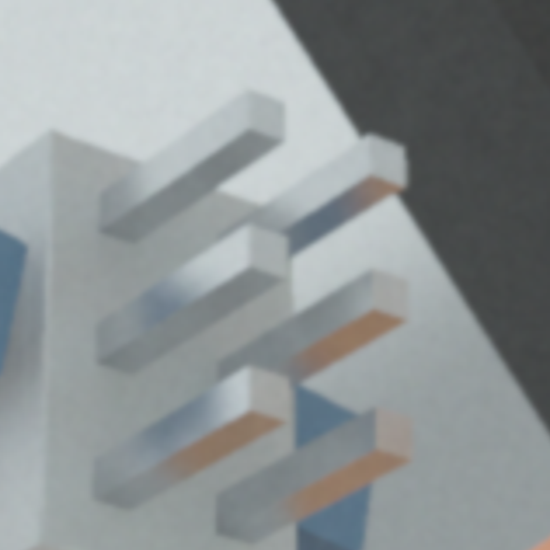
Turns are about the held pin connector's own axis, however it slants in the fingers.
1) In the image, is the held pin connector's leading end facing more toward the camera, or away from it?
toward

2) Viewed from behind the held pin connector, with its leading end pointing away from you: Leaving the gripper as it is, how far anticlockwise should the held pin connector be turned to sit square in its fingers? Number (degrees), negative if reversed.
+10

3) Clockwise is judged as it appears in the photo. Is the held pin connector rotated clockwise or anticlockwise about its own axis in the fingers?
anticlockwise
